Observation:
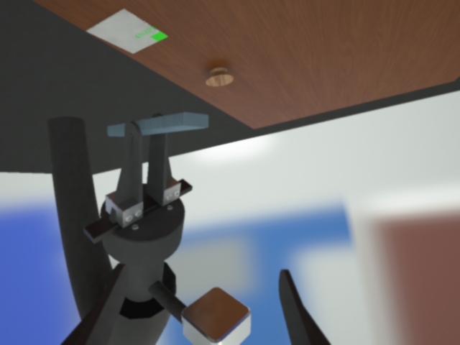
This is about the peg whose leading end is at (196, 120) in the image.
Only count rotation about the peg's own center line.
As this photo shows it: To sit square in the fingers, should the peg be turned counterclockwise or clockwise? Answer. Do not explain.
Counterclockwise

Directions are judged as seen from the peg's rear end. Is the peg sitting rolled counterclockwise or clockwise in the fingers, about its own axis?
Counterclockwise

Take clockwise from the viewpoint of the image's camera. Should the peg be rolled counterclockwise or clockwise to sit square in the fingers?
Counterclockwise

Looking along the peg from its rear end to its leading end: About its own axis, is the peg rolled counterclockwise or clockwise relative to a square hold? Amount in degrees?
Counterclockwise, 18.6°
